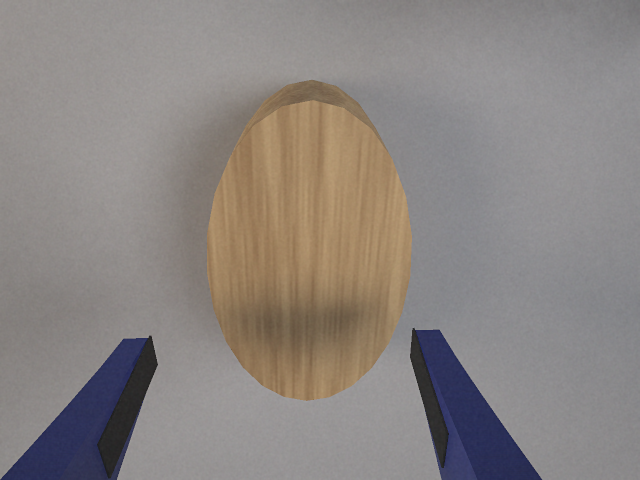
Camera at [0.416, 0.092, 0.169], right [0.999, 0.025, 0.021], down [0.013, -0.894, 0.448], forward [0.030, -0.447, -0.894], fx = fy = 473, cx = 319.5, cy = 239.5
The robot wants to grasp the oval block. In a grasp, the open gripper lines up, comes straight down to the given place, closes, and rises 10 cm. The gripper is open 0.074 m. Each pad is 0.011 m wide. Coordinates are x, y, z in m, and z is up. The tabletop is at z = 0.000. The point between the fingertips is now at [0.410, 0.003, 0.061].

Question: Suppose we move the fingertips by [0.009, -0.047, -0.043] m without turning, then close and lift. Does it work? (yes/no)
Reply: no
